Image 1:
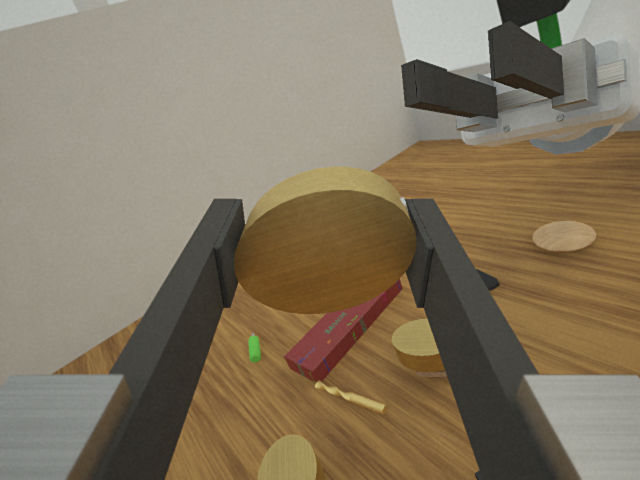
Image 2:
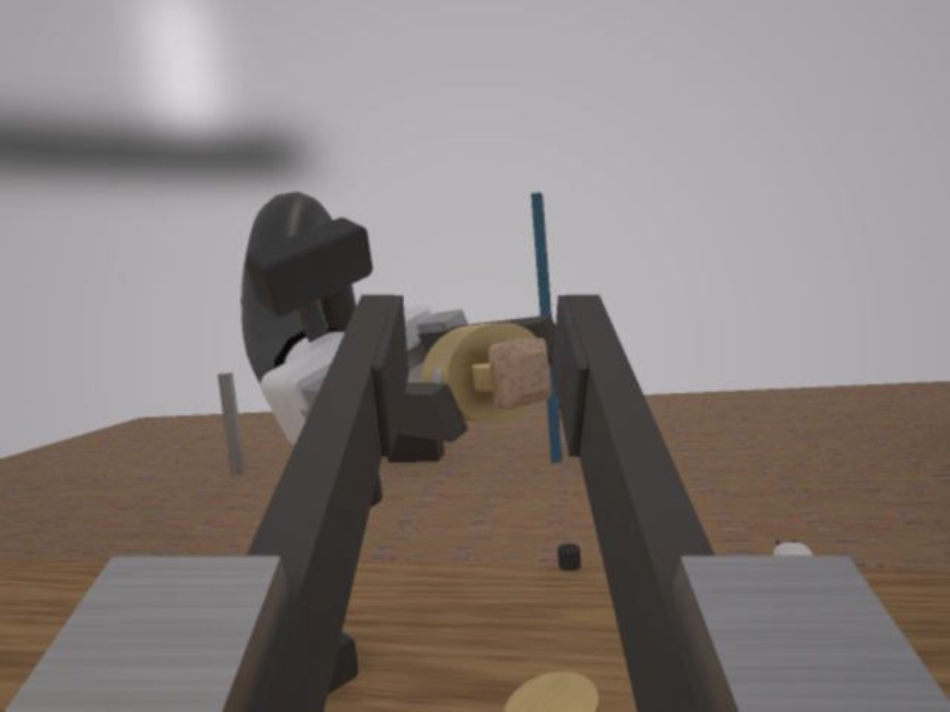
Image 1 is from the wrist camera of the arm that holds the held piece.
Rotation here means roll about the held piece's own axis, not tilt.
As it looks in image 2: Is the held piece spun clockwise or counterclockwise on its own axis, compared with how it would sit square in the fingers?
clockwise

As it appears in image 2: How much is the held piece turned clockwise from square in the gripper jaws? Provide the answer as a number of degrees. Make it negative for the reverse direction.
19

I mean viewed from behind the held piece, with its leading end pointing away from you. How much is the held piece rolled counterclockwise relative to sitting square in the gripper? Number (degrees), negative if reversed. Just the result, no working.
19

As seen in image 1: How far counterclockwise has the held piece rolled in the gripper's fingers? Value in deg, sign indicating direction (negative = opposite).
19
